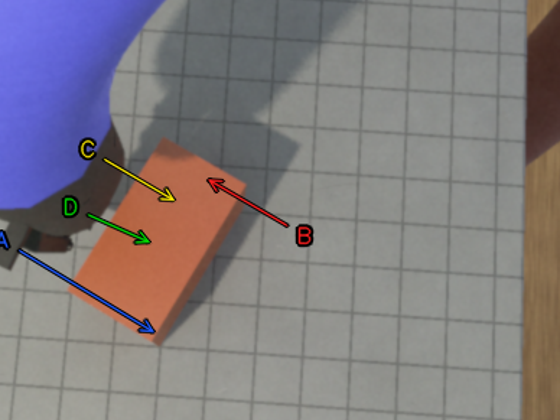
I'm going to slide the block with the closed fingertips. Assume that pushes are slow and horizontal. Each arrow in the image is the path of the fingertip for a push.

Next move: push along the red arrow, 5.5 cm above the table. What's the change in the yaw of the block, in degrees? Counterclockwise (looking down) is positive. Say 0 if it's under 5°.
20
